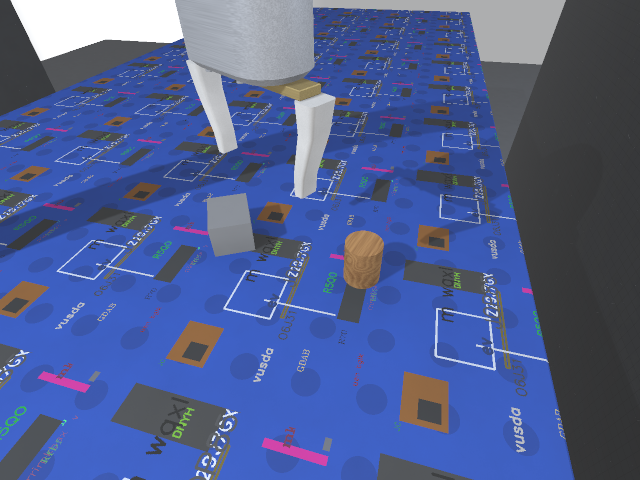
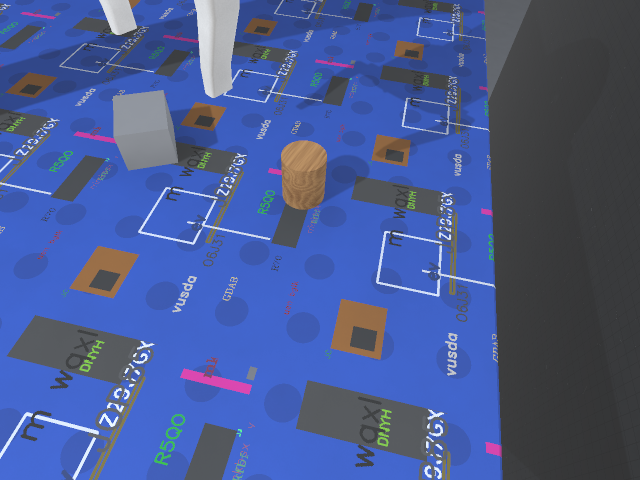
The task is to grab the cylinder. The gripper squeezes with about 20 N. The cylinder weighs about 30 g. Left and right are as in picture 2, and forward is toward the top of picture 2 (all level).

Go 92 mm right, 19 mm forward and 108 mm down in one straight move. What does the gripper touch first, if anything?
Nothing
